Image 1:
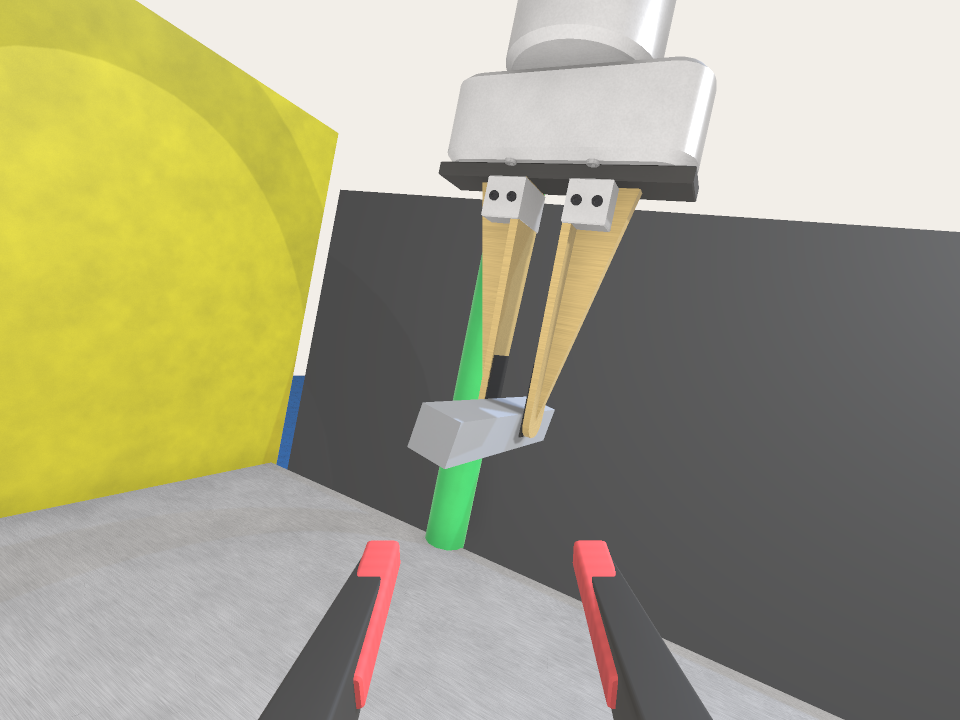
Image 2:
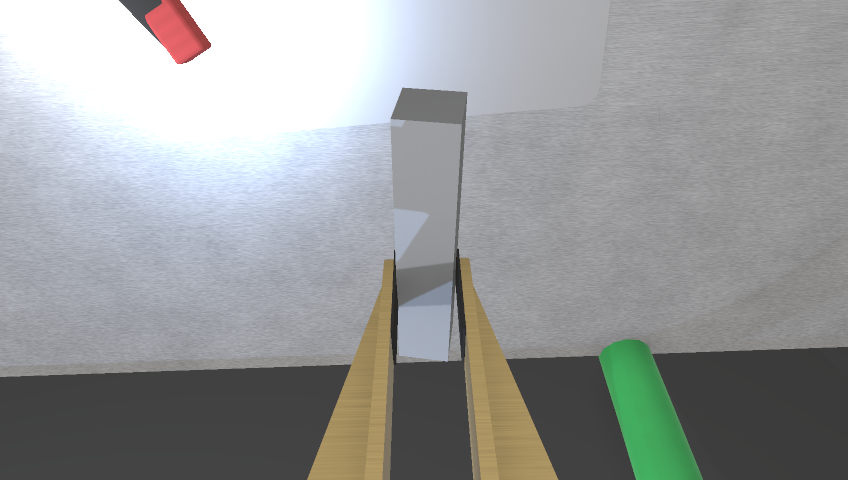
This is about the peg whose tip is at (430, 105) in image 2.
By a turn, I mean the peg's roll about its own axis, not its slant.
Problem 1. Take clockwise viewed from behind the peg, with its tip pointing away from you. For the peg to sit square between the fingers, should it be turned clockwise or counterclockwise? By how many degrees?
clockwise, 9°
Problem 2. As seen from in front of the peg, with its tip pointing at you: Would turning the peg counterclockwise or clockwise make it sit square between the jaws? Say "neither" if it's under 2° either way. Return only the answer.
counterclockwise
